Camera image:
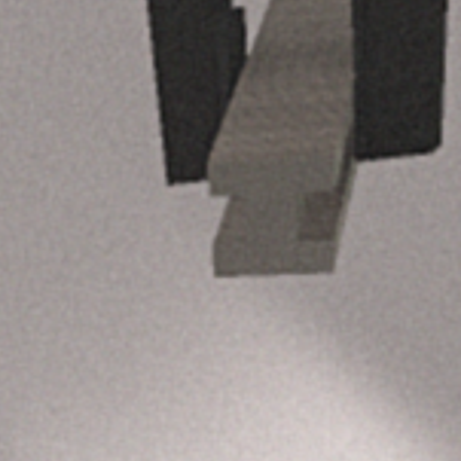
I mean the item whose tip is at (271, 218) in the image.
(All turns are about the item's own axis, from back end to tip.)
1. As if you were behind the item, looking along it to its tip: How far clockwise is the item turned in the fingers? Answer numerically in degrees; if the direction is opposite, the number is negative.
-5

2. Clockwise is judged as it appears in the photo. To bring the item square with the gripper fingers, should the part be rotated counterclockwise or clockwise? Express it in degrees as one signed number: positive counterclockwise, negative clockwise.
+5

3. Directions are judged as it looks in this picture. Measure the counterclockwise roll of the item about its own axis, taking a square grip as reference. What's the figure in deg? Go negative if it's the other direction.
-5
